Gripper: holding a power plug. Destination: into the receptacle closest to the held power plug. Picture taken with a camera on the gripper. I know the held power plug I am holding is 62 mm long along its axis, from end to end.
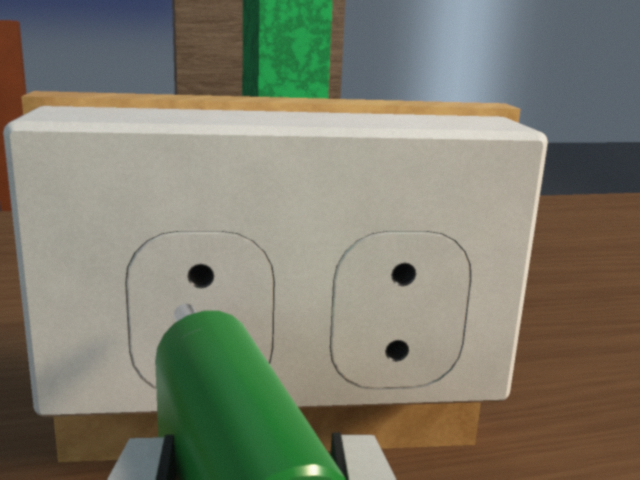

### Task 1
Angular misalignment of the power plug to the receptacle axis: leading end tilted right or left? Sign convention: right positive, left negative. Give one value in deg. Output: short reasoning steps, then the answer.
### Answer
Leading end at (185, 353)
30 mm back along its center line: (224, 438)
If it were straight, that would be at (173, 440)
The difference has a component of 50.4 px right
At about 6.03 px/mm, that's 50.4 / 6.03 = 8.4 mm
Its tail end leans asin(8.4 / 30) = 16° that way, so its leading end points left
Answer: -16

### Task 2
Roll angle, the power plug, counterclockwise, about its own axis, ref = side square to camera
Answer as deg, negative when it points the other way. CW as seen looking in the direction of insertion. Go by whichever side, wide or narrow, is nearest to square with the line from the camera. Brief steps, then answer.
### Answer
Across its leading end, its midline runs from (175, 355) to (195, 351)
Square to the camera, that would run from (175, 358) to (194, 349)
So it's rolled about 20° clockwise
Answer: -20

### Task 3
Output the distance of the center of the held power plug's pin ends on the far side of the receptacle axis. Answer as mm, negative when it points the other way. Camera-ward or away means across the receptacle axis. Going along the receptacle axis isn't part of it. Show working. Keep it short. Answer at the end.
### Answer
Leading end at (185, 353), receptacle at (201, 316)
Gap along the axis ≈ 8.9 mm
Pushed straight in, it lands at (187, 334)
Its miss has a component of 18.6 px to the far side
Scale that way ≈ 4.14 px/mm
Offset = 18.6 / 4.14 = 4.5 mm
Answer: +4.5

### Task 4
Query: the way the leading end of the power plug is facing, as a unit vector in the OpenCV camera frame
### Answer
[-0.39, -0.34, 0.86]

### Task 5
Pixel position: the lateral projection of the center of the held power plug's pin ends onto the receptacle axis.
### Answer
(199, 335)
